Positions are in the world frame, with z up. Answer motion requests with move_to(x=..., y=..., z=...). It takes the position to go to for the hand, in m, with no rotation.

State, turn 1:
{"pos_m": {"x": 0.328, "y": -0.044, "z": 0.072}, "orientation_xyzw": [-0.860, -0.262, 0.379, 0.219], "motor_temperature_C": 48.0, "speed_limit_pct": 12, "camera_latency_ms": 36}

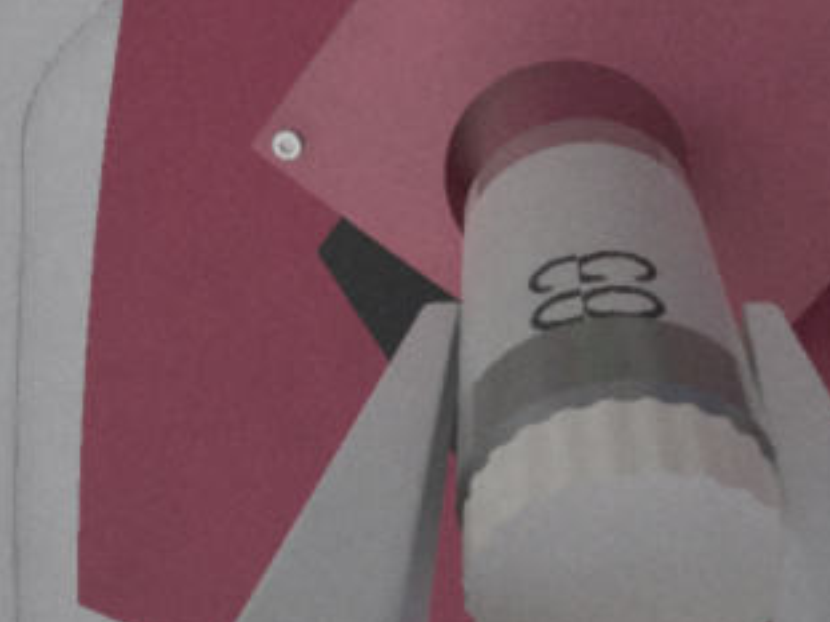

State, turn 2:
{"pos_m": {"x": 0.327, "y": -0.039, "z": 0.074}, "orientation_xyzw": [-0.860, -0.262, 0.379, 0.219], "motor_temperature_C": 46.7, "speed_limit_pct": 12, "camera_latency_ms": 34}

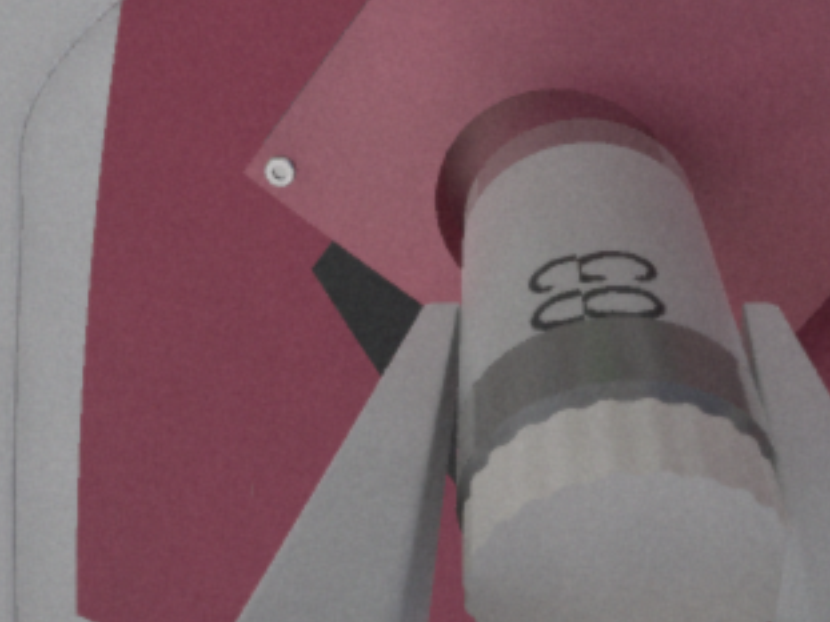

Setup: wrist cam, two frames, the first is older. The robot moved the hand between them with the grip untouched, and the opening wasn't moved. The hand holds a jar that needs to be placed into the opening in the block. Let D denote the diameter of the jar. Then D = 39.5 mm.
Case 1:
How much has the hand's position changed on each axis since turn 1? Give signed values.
{"x": -0.001, "y": 0.005, "z": 0.002}
